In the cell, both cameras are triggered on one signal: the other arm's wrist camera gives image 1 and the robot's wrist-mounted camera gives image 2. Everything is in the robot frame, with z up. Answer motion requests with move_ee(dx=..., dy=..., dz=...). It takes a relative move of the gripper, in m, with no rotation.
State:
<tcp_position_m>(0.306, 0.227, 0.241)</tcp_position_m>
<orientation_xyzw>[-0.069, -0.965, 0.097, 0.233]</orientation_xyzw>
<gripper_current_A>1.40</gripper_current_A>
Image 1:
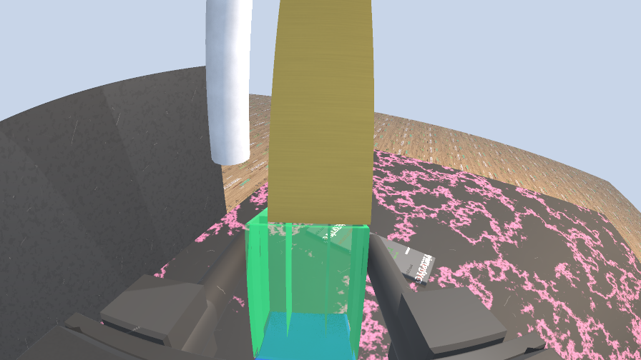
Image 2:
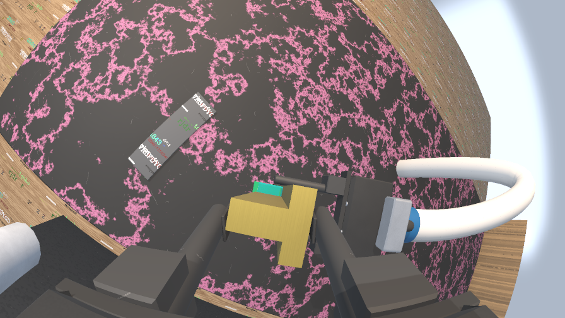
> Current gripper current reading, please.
1.40 A
